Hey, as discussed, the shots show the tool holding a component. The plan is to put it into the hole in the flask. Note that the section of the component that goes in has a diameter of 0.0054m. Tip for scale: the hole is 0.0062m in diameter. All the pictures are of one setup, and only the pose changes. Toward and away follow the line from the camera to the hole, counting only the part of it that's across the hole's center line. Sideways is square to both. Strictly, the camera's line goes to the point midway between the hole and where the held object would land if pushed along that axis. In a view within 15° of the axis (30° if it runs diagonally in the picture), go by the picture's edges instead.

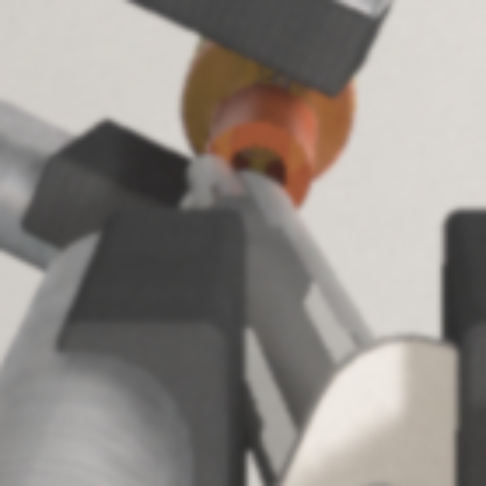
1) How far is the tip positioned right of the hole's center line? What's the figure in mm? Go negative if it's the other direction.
-4.6
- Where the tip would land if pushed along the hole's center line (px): (210, 170)

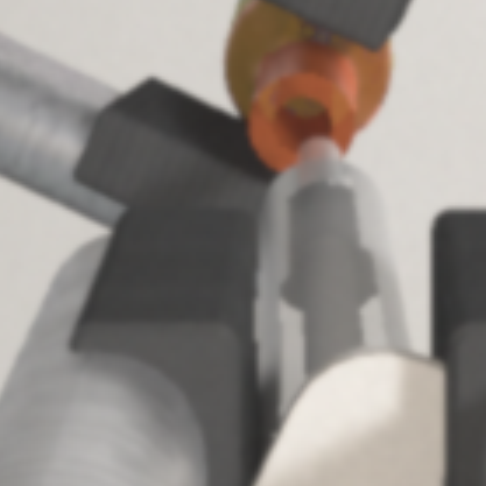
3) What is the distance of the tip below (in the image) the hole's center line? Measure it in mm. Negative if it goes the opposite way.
1.1
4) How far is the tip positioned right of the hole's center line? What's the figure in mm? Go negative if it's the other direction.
1.8
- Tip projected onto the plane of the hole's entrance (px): (320, 135)

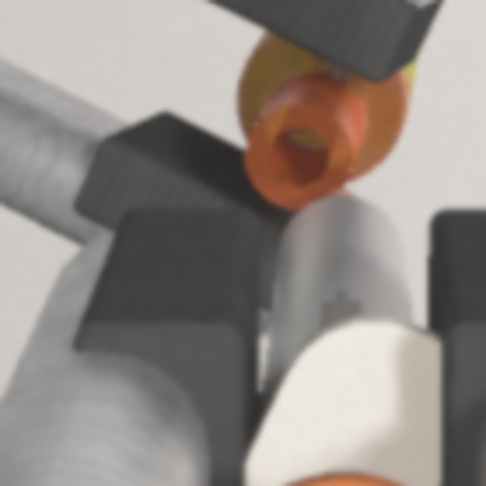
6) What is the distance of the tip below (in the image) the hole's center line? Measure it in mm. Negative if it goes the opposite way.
4.3
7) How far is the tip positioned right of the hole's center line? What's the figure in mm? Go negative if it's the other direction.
4.6
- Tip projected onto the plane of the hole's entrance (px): (344, 198)

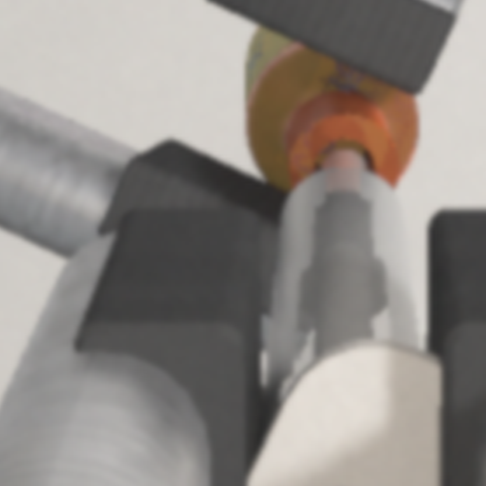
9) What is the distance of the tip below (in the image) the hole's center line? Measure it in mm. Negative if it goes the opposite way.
0.0
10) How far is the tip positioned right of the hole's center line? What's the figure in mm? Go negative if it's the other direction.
-0.1
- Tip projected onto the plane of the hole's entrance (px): (343, 169)

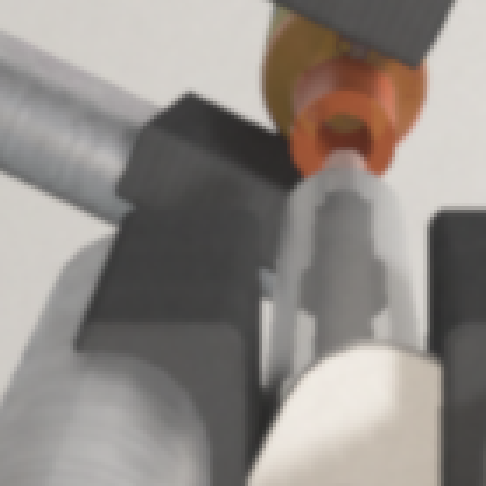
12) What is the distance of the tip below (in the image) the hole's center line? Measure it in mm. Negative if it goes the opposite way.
0.0
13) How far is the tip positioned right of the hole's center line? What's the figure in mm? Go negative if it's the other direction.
0.0
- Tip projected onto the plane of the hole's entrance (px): (344, 142)

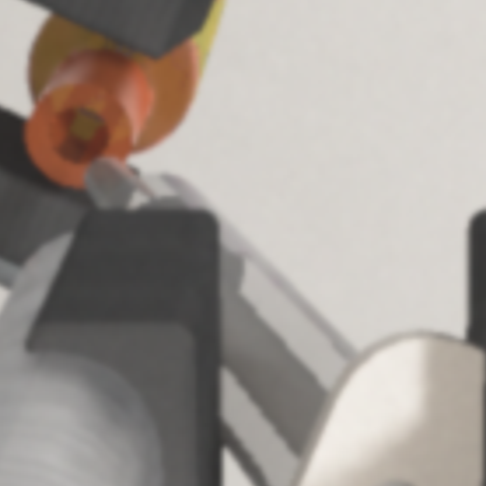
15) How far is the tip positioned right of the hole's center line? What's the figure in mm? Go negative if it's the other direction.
4.3
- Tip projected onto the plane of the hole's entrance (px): (119, 148)

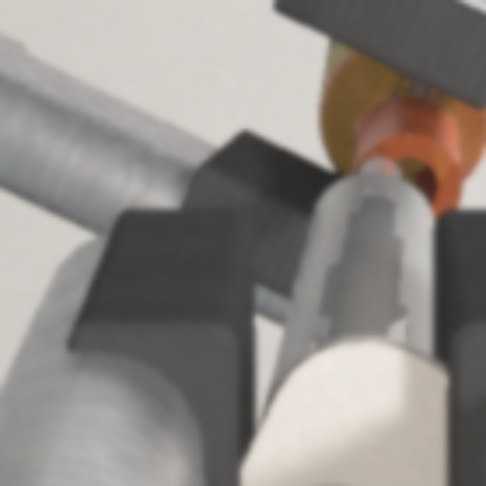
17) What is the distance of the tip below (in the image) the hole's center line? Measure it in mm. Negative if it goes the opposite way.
-1.5
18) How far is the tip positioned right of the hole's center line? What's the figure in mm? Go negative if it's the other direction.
-2.8
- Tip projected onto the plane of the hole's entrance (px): (380, 172)

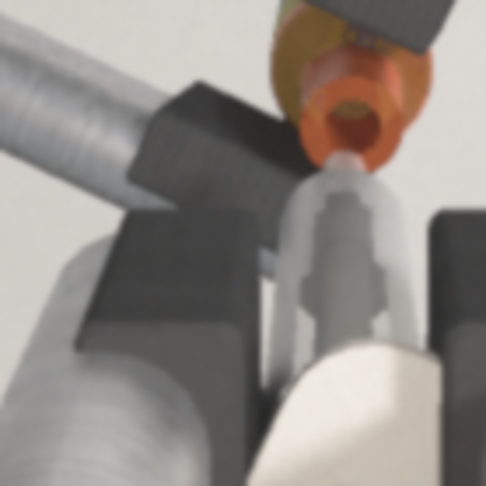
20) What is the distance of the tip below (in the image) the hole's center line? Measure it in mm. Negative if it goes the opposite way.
1.0
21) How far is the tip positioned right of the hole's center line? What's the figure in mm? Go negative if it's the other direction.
-0.9
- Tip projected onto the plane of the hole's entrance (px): (344, 135)
